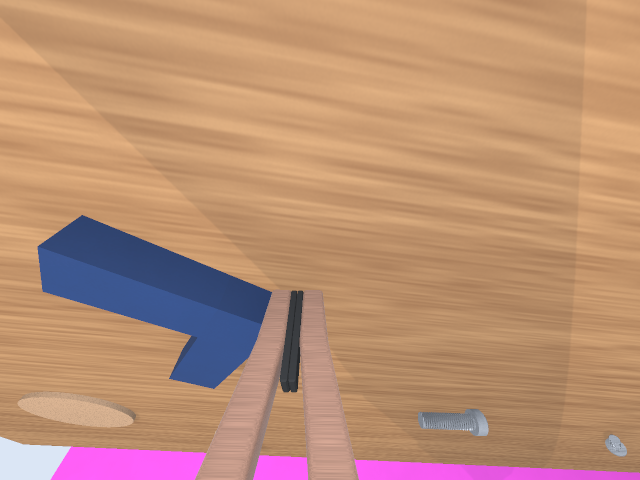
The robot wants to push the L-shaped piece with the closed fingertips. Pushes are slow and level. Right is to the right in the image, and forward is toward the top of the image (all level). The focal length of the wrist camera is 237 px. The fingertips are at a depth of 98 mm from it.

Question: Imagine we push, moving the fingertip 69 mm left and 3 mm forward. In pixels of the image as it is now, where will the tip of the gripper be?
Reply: [128, 290]

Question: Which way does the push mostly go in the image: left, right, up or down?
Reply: left

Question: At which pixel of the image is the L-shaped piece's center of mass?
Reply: [195, 321]

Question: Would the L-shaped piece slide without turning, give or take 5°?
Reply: No.

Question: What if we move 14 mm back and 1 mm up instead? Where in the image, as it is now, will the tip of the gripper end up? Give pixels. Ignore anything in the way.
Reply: [299, 319]

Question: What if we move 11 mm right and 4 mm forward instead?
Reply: [324, 292]
